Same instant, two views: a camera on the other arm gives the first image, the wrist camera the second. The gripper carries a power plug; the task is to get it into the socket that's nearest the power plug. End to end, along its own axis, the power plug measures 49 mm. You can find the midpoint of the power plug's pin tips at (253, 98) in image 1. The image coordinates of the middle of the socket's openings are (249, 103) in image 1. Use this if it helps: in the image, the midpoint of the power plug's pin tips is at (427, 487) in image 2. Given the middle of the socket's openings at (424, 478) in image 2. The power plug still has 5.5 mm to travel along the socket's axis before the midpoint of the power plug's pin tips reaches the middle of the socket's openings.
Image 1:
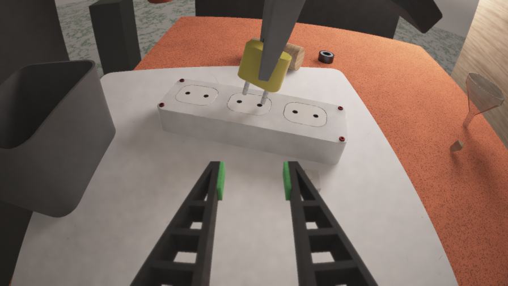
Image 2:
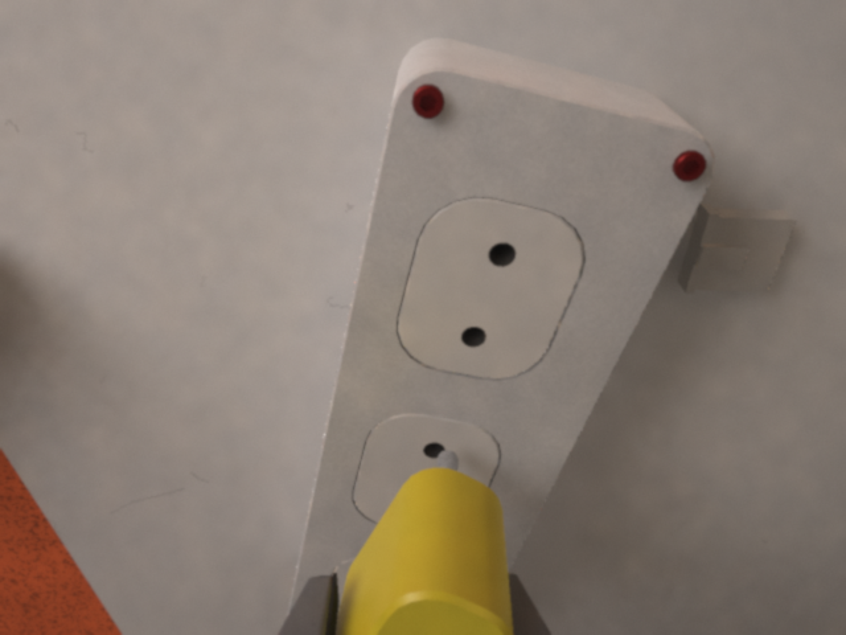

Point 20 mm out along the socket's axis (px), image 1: (250, 84)
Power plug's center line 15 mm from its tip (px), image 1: (257, 84)
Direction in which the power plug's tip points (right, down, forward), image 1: [-0.26, 0.73, 0.63]
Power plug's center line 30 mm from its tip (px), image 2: (418, 590)
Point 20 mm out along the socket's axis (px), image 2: (423, 551)
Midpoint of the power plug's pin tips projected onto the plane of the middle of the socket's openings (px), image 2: (427, 469)
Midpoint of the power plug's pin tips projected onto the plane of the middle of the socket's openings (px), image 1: (252, 103)
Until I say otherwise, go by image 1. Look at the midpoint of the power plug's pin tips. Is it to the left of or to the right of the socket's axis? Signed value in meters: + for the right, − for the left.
0.003
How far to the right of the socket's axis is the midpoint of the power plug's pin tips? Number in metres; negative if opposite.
0.003
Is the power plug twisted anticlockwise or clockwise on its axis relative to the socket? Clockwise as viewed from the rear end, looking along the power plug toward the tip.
Clockwise
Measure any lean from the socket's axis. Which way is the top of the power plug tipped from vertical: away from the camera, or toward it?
away
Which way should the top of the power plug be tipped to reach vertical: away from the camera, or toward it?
toward
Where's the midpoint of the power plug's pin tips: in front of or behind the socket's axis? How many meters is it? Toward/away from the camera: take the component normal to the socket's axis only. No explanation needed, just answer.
In front, 0.001 m
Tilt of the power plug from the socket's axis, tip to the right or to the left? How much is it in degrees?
Left, 12 degrees
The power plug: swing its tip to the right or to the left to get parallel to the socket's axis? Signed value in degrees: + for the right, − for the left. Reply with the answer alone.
12
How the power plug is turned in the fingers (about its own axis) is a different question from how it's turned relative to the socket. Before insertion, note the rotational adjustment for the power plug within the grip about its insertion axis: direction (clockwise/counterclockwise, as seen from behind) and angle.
Counterclockwise, 28°
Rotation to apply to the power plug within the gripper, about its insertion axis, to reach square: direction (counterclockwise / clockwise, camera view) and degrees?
counterclockwise, 28°
